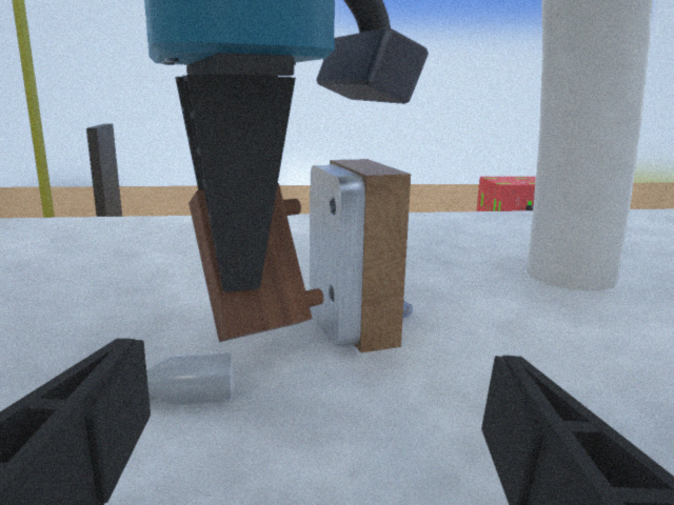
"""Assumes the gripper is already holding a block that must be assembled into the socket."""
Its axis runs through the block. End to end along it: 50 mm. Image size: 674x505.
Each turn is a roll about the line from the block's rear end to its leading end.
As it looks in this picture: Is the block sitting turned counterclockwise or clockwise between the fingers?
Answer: counterclockwise
